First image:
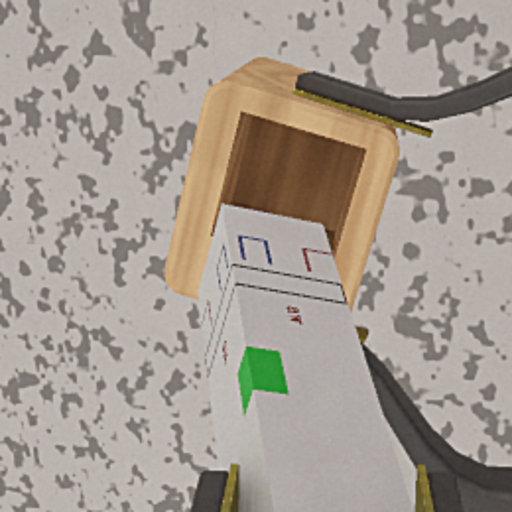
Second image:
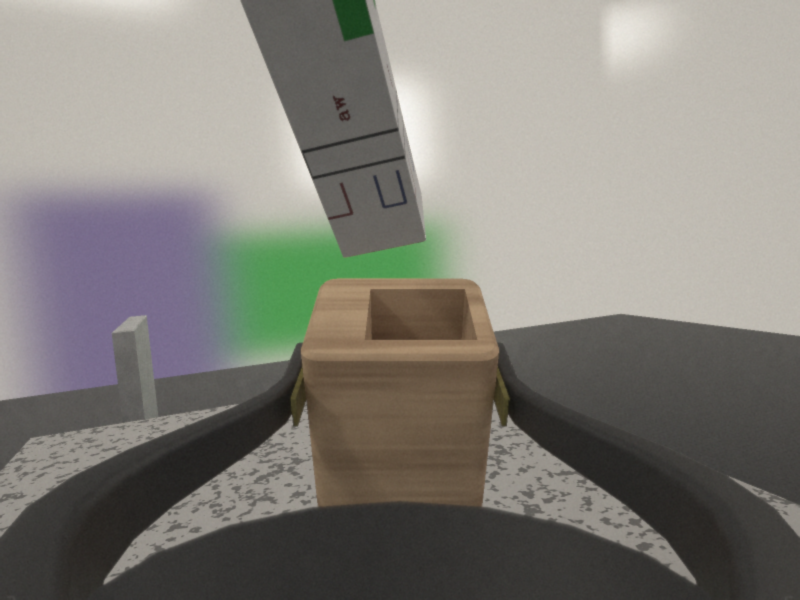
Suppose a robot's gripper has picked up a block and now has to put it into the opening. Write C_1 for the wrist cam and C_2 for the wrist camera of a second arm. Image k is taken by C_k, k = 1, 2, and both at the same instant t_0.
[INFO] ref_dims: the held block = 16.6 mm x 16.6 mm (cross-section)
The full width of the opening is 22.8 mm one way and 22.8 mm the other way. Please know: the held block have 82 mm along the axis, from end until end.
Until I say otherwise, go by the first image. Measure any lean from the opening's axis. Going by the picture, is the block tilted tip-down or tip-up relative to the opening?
tip-up

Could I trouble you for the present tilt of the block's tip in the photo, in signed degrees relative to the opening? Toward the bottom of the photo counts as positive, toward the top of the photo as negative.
-17°

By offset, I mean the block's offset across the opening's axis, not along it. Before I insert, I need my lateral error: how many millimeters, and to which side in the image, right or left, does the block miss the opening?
3 mm, left

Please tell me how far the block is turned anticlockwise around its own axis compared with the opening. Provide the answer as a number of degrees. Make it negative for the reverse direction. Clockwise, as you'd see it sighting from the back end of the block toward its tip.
0

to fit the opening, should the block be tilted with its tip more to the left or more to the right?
right

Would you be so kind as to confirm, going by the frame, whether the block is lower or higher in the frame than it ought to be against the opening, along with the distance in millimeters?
Lower, 7 mm

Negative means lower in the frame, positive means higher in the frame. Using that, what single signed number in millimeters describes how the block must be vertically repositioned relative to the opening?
+7 mm
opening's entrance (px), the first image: (287, 193)
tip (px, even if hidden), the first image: (259, 256)
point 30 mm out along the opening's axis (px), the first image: (273, 230)
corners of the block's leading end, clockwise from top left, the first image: (225, 206), (316, 225), (290, 302), (203, 287)
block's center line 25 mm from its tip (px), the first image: (277, 346)
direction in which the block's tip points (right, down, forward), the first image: [-0.17, -0.63, 0.76]
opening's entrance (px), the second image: (419, 312)
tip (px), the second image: (385, 227)
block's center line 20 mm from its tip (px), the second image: (357, 138)
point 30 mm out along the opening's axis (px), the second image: (421, 177)
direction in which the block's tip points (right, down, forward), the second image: [0.23, 0.70, 0.67]
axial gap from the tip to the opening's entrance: 19 mm
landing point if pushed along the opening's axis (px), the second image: (386, 309)
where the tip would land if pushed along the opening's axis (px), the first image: (269, 230)

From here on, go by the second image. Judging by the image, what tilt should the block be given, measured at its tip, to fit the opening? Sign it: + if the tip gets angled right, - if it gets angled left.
-13°

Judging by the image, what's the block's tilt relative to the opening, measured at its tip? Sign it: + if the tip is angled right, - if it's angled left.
13°
